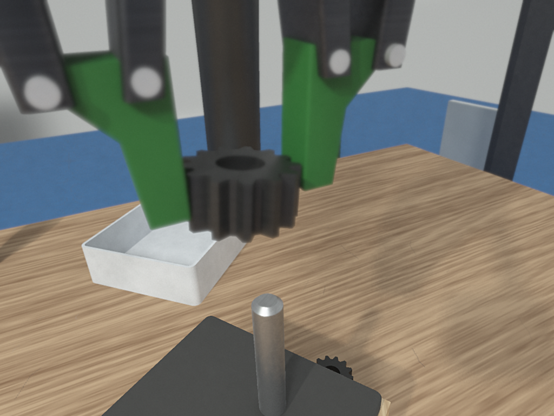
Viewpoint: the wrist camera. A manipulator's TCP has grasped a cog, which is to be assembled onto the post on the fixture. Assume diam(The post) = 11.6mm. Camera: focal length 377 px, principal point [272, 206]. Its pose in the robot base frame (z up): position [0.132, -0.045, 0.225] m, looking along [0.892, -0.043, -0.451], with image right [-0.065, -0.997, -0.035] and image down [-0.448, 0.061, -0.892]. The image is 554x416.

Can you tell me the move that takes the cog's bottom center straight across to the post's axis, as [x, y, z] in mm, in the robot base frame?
[21.7, -6.0, 0.0]
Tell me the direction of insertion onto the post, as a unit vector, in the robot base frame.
[0.00, 0.00, -1.00]
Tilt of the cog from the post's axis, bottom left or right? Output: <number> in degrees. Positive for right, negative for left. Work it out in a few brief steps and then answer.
Bottom at [239, 214]
10 mm back along its center line: [240, 176]
If it were straight, that would be at [236, 176]
The difference has a component of 3.5 px right
At about 4.22 px/mm, that's 3.5 / 4.22 = 0.8 mm
Its top leans asin(0.8 / 10) = 5° that way, so its bottom points left
=> -5
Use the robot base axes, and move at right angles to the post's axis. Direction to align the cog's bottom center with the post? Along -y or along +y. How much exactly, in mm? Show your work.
Move right ≈ 6.2 mm, along [0.01, -1.00, 0.00]
Move to the far side ≈ 21.6 mm, along [1.00, 0.01, 0.00]
y: 6.2 × -1.0 + 21.6 × 0.01 = -6.0 mm
=> -y, 6.0 mm
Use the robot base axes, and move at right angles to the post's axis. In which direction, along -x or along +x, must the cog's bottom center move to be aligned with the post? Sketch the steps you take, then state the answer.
Move right ≈ 6.2 mm, along [0.01, -1.00, 0.00]
Move to the far side ≈ 21.6 mm, along [1.00, 0.01, 0.00]
x: 6.2 × 0.01 + 21.6 × 1.0 = 21.7 mm
=> +x
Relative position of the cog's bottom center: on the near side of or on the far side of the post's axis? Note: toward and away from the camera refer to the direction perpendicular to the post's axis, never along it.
Near side
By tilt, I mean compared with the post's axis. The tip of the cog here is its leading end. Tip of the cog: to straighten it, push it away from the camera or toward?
Away
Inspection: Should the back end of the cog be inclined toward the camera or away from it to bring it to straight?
The back end should be inclined 2° toward the camera.
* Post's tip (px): [267, 300]
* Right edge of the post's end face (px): [277, 299]
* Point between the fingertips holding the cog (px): [240, 192]
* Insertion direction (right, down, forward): [0.03, 0.89, 0.45]
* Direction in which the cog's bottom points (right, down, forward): [-0.04, 0.91, 0.41]
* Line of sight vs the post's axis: 49 deg
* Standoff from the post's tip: 46.7 mm
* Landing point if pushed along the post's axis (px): [251, 349]
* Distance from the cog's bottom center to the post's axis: 22.5 mm
